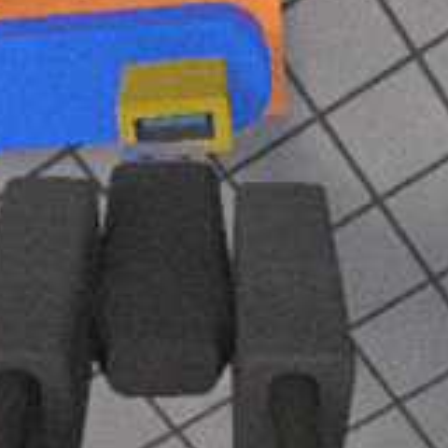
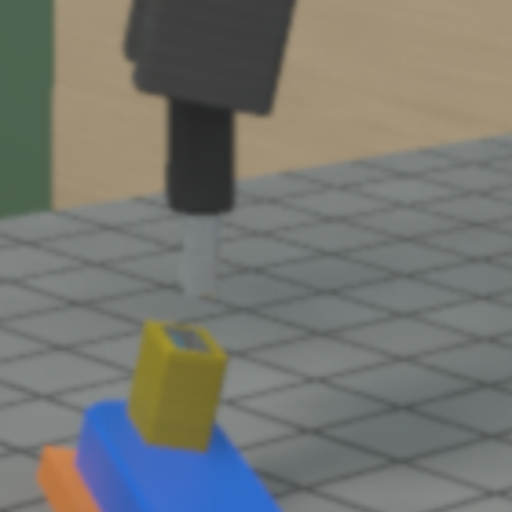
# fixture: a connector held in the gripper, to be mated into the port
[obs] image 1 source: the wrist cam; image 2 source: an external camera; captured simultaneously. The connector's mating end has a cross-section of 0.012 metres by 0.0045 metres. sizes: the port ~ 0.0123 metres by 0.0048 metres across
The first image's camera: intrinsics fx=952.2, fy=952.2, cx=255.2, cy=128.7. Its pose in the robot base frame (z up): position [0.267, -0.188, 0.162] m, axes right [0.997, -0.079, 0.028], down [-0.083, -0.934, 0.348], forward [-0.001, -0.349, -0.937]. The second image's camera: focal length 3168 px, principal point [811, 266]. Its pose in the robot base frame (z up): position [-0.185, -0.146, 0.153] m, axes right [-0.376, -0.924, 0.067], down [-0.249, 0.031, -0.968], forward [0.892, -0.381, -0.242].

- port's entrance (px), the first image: [174, 128]
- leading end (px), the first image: [164, 157]
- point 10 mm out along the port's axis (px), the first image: [172, 165]
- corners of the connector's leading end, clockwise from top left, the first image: [122, 142], [206, 143], [205, 172], [123, 171]
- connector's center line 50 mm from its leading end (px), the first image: [163, 352]
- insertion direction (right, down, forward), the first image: [-0.04, -0.52, 0.85]
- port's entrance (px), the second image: [186, 339]
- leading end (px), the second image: [198, 288]
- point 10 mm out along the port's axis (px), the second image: [201, 273]
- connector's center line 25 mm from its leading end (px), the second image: [200, 116]
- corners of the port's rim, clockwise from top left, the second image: [162, 325], [194, 330], [211, 353], [178, 348]
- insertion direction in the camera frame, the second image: [-0.24, 0.96, 0.17]
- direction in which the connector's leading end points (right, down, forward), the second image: [-0.05, 0.98, 0.19]
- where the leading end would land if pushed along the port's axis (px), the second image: [187, 341]
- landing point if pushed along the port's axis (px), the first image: [166, 128]
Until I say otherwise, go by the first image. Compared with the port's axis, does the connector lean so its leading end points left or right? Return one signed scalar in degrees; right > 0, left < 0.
-1.5
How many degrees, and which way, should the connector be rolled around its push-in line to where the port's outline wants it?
7.4° counterclockwise.
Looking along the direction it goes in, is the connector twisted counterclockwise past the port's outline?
No.
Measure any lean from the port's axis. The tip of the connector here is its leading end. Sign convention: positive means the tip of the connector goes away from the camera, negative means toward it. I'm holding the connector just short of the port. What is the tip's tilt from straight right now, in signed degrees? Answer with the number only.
11.1
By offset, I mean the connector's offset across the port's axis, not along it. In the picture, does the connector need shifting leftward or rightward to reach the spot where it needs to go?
It needs shifting rightward.
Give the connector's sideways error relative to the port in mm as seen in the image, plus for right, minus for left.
-1 mm
